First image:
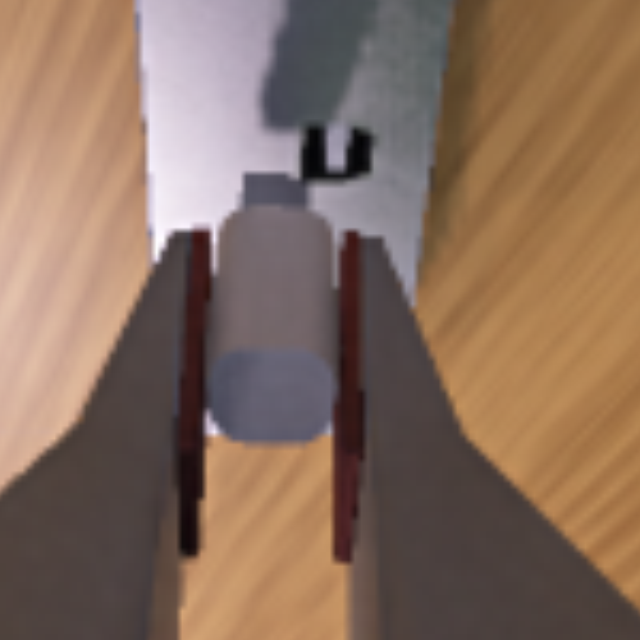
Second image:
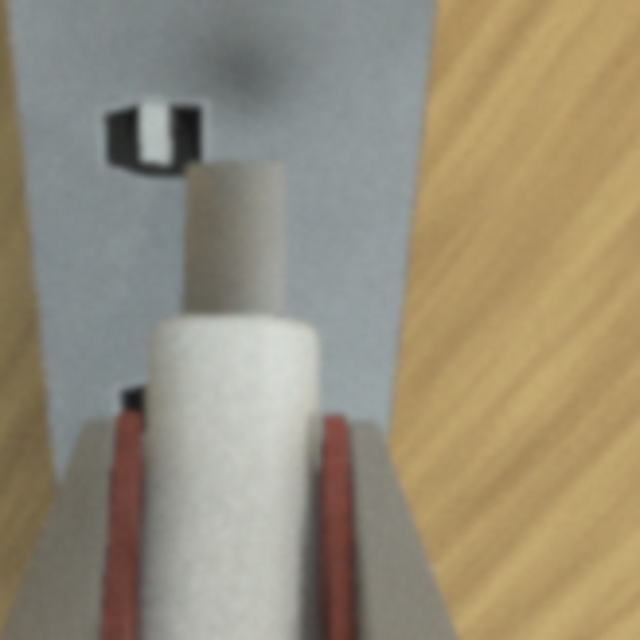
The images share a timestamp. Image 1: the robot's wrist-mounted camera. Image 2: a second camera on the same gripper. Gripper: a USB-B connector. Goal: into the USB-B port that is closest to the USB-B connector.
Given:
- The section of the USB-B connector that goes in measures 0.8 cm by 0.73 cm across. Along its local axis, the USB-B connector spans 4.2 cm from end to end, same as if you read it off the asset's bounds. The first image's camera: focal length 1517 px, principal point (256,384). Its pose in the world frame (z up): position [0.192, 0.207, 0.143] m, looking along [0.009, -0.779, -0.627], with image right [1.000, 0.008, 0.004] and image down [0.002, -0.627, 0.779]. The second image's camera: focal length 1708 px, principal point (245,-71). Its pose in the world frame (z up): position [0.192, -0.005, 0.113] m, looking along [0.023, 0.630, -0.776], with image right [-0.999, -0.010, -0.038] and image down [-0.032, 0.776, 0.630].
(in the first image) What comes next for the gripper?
Tilt the USB-B connector's back end 22° further from the camera, pivoting on its leading end. Move the USB-B connector 0.68 cm to the right and 0.21 cm nearer to the camera. Then guide it straight in.
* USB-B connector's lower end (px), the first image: (276,206)
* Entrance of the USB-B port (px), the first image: (337,153)
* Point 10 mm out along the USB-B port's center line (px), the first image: (340,218)
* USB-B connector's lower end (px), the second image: (235,177)
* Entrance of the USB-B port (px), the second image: (154,141)
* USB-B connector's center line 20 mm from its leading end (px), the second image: (231,450)
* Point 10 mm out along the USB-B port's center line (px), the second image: (143,239)
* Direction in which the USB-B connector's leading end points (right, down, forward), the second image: [0.01, -0.87, 0.49]
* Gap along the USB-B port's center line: 0.58 cm
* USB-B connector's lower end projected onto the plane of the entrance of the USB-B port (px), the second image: (238,121)
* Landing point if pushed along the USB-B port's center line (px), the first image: (275,169)
